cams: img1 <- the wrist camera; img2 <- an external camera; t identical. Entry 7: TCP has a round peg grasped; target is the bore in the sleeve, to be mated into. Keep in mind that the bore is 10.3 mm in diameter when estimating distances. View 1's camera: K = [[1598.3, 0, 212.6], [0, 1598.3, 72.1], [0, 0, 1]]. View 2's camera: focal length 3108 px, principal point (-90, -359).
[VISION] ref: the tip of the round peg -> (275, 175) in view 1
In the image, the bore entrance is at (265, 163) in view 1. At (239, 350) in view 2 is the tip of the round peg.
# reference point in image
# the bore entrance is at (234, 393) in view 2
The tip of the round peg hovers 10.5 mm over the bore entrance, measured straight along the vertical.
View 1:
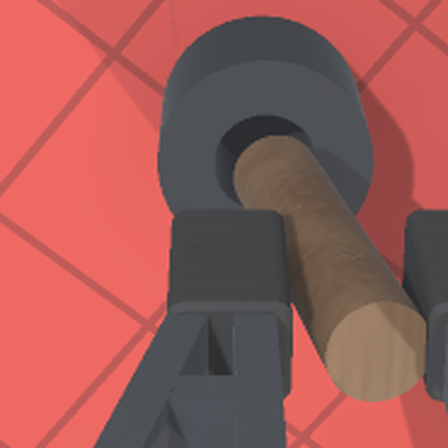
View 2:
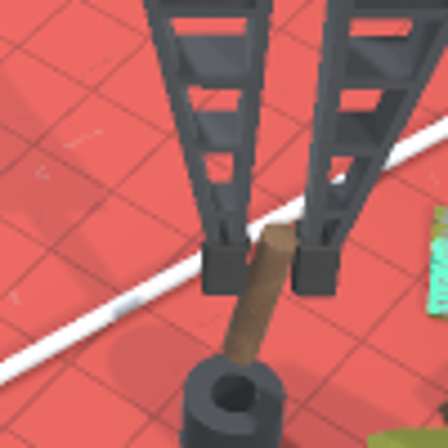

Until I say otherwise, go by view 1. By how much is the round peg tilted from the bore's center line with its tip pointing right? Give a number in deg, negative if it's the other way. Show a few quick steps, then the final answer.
Tip at (275, 175)
30 mm back along its center line: (359, 317)
If it were straight, that would be at (290, 323)
The difference has a component of 69.0 px right
At about 13.41 px/mm, that's 69.0 / 13.41 = 5.1 mm
Its tail end leans asin(5.1 / 30) = 10° that way, so its tip points left
Final answer: -10
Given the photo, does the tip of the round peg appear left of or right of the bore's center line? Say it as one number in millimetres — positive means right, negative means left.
0.9
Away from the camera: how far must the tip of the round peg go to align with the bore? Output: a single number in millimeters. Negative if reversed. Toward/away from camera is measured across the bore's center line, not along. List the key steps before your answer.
View 1: tip at (275, 175), bore at (265, 163)
View 2: tip at (239, 350), bore at (234, 393)
Let g be the gap along the axis, d the offset away from view 1's camera, and s the offset to the right in view 1
s ≈ 0.9 mm
In view 1 it looks 1.2 mm out along the axis: 0.36 g + 0.93 d - 0.01 s = 1.2
In view 2 it looks 8.9 mm out along the axis: 0.63 g - 0.75 d + 0.19 s = 8.9
Solving: g = 10.5 mm, d = -2.8 mm
Final answer: 2.8
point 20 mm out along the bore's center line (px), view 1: (272, 246)
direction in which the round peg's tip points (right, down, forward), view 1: [-0.17, -0.29, 0.94]
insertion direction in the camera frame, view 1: [0.00, -0.31, 0.95]
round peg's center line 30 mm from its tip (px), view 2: (273, 254)
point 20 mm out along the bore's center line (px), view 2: (240, 331)
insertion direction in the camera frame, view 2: [0.00, 0.79, 0.61]
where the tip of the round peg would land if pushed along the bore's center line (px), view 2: (236, 382)
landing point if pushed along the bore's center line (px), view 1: (271, 136)
